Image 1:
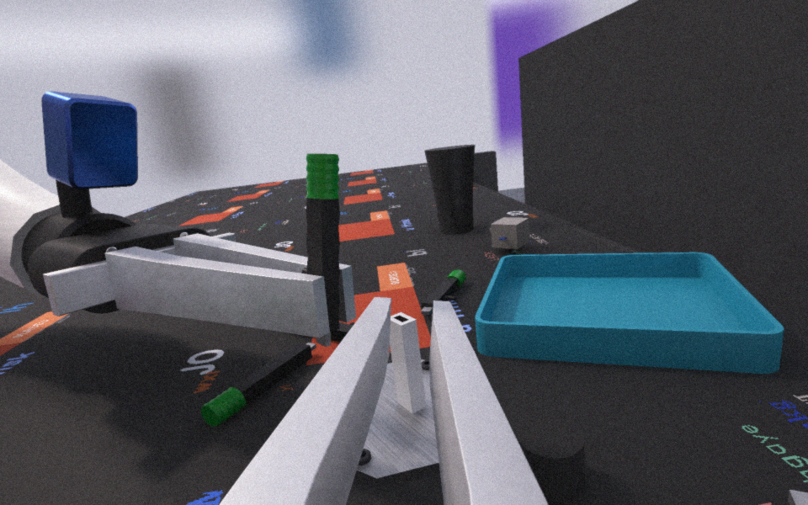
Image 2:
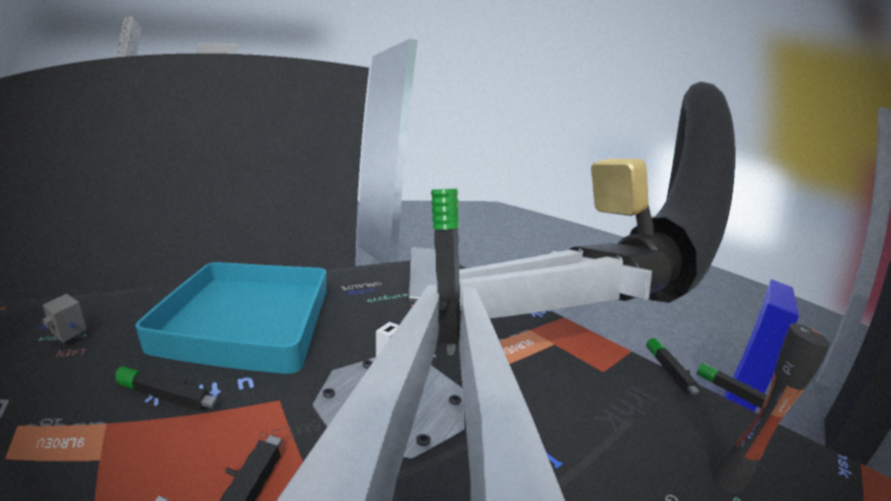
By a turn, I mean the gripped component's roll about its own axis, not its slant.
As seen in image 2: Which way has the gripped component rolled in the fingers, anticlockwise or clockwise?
clockwise
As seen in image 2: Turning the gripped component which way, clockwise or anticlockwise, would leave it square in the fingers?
anticlockwise
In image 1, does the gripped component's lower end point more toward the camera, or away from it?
away
